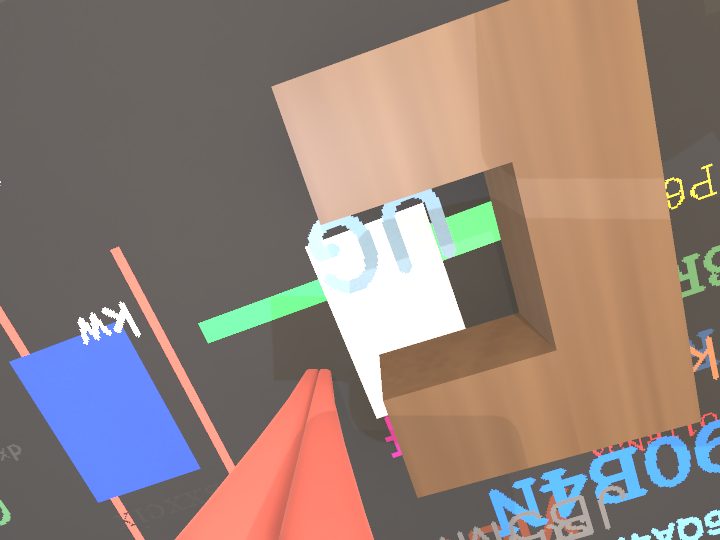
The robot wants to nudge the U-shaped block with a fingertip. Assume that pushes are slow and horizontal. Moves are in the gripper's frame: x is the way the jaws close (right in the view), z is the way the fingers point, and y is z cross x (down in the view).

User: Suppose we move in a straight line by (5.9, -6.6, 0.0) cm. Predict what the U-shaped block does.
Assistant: It slides, and turns clockwise by about 25° (seen from above).

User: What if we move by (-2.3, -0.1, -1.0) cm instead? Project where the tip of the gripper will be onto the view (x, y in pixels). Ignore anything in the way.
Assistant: (208, 394)

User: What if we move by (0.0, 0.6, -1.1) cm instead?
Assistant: (314, 425)

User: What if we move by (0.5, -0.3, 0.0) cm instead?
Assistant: (340, 366)

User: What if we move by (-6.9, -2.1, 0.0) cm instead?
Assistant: (14, 288)
